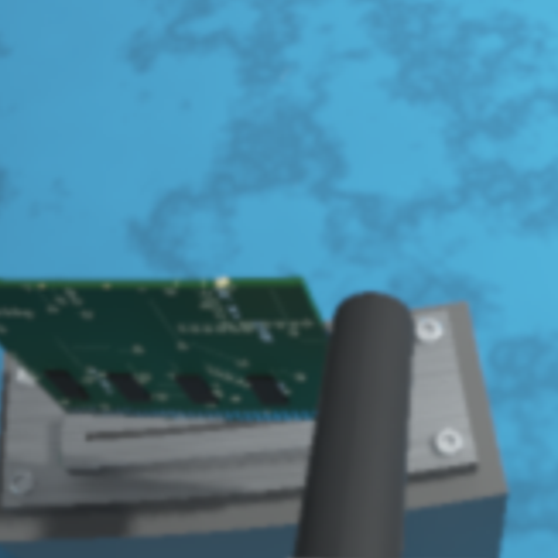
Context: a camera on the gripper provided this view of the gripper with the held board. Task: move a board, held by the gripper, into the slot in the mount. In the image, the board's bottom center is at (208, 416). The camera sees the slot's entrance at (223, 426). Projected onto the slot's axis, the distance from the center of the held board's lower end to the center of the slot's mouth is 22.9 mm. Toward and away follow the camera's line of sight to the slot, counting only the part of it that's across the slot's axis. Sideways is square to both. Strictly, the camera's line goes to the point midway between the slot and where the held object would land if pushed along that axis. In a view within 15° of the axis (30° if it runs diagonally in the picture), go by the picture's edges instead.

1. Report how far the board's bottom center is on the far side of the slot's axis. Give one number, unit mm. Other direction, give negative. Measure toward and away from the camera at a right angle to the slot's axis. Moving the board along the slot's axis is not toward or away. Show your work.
Bottom at (208, 416), slot at (223, 426)
Gap along the axis ≈ 22.9 mm
Pushed straight in, it lands at (232, 455)
Its miss has a component of 30.0 px towards the camera
Scale that way ≈ 4.03 px/mm
Offset = 30.0 / 4.03 = 7.4 mm
So: -7.4

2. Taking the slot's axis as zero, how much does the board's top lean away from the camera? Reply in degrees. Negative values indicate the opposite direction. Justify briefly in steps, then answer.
If it were straight, the board would be seen about 26° from end-on
It's seen about 31° from end-on
Its top leans 31 - 26 = 5° away from the camera, so its bottom points towards the camera
So: 5

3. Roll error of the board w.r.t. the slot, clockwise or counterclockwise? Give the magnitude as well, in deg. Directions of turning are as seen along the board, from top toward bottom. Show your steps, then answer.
Across its bottom, its midline runs from (72, 410) to (361, 417)
Matched to the slot, that would run from (69, 433) to (360, 392)
So it's rolled about 10° clockwise
So: 10° clockwise

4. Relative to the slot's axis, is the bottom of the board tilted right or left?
Right
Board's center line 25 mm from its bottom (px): (165, 360)
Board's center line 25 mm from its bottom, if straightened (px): (177, 364)
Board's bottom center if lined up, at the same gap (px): (199, 385)
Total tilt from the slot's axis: 6°
